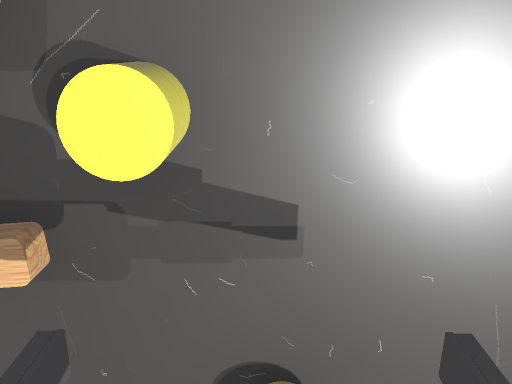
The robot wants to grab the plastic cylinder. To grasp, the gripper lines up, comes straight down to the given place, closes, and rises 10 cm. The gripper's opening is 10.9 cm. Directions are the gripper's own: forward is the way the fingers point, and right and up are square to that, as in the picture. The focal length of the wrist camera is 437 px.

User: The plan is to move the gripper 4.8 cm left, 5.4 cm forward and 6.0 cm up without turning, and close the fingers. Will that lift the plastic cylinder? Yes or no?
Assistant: Yes
